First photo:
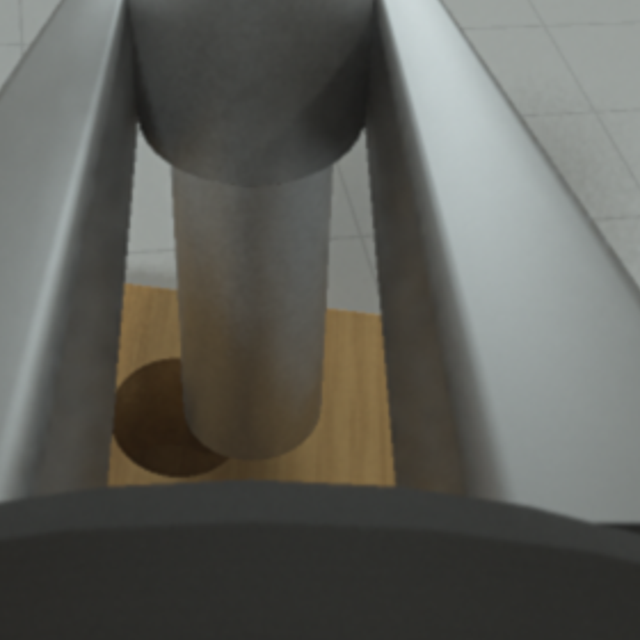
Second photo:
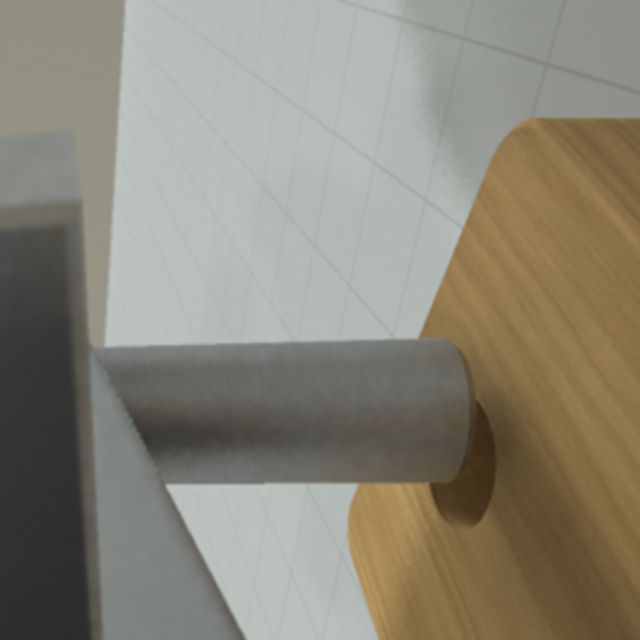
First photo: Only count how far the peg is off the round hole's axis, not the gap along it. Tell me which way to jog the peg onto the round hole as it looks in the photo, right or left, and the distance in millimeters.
Left, 9.1 millimeters

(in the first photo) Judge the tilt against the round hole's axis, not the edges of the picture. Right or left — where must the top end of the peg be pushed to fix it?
It must be pushed to the right.

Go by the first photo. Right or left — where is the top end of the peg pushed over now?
It is pushed over to the left.

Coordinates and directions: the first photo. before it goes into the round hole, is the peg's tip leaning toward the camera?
yes
